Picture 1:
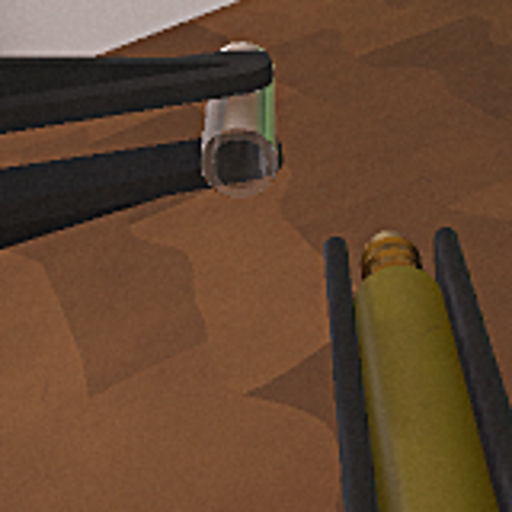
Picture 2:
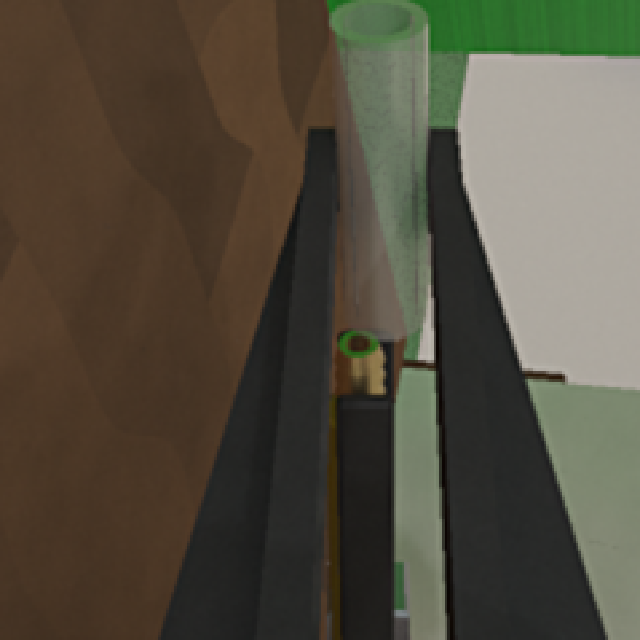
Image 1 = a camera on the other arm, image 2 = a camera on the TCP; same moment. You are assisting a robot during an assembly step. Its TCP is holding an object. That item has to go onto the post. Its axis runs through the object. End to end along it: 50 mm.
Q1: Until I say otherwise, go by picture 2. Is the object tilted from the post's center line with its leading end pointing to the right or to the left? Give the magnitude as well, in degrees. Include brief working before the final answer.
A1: Leading end at (386, 310)
50 mm back along its center line: (378, 21)
If it were straight, that would be at (386, 18)
The difference has a component of 7.9 px to the left
At about 7.29 px/mm, that's 7.9 / 7.29 = 1.1 mm
Its back end leans asin(1.1 / 50) = 1° that way, so its leading end points to the right
=> 1° right
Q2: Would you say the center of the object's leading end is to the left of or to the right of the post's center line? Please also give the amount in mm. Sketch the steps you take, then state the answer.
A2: Leading end at (386, 310), post at (358, 343)
Gap along the axis ≈ 27.1 mm
Pushed straight on, it lands at (386, 444)
Its miss has a component of 27.2 px to the right
Scale that way ≈ 5.82 px/mm
Offset = 27.2 / 5.82 = 4.7 mm
=> 4.7 mm right
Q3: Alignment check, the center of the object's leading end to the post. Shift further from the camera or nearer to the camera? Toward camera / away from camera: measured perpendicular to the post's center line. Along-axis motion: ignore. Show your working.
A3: Picture 2: leading end at (386, 310), post at (358, 343)
Picture 1: leading end at (239, 163), post at (388, 251)
Let g be the gap along the axis, d the offset away from picture 2's camera, and s the offset to the right in picture 2
s ≈ 4.7 mm
In picture 2 it looks 4.7 mm out along the axis: 0.75 g + 0.66 d - 0.01 s = 4.7
In picture 1 it looks -22.7 mm across the axis (right is positive): 0.99 d + 0.11 s = -22.7
Solving: g = 27.0 mm, d = -23.5 mm
=> further
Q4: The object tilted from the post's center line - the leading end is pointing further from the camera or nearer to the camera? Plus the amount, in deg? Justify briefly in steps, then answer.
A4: If it were straight, the object would be seen about 50° from end-on
It's seen about 49° from end-on
Its back end leans 50 - 49 = 1° nearer to the camera, so its leading end points further from the camera
=> 1° further
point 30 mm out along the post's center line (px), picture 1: (373, 170)
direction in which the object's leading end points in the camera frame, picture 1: [0.03, 0.41, -0.91]
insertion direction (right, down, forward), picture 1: [0.02, 0.43, -0.90]
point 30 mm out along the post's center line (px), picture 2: (357, 204)
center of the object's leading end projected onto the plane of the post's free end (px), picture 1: (233, 237)
